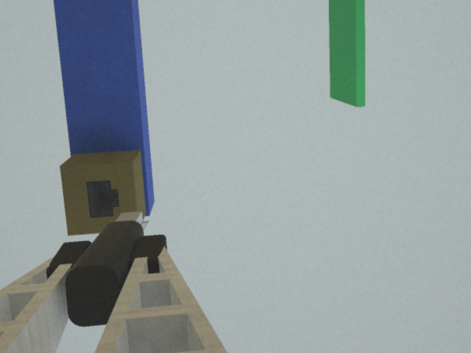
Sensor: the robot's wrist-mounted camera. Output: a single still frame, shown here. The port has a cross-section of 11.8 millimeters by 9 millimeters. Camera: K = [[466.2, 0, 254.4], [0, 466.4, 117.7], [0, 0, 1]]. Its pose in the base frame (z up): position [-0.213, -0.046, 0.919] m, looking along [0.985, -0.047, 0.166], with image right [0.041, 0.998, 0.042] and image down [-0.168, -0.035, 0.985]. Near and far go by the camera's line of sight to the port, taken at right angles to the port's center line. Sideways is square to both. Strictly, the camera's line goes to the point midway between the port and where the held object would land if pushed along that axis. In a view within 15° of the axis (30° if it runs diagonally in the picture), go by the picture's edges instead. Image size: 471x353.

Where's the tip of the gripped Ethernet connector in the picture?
[133, 229]
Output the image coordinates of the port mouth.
[100, 199]
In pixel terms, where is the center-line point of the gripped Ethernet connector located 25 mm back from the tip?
[117, 255]
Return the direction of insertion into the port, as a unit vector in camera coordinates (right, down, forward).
[-0.10, -0.16, 0.98]
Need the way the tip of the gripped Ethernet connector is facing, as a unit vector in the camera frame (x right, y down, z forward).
[-0.09, -0.05, 0.99]
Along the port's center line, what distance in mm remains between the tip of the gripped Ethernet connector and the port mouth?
10.1 mm
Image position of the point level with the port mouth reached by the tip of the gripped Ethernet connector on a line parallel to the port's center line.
[137, 217]
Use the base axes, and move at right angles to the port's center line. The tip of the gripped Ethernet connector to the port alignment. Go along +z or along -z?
-z
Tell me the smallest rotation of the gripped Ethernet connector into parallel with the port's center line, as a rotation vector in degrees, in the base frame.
[1, 7, 0]
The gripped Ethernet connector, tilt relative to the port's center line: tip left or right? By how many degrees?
right, 4°
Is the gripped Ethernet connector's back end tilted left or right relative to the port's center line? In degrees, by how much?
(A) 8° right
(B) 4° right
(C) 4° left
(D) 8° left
C
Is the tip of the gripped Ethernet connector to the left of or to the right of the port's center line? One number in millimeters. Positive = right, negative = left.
14.5
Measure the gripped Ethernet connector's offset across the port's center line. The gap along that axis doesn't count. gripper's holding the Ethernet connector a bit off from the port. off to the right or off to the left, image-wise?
to the right
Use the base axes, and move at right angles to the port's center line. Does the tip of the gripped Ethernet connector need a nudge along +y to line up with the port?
no
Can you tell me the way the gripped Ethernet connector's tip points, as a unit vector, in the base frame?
[0.98, -0.13, 0.11]
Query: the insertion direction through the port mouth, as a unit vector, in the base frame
[0.99, -0.14, 0.00]
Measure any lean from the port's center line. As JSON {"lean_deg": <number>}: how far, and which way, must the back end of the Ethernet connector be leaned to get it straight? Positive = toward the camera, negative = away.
{"lean_deg": -6}
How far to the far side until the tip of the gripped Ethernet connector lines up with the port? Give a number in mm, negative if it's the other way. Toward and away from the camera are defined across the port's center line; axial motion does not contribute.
-0.2
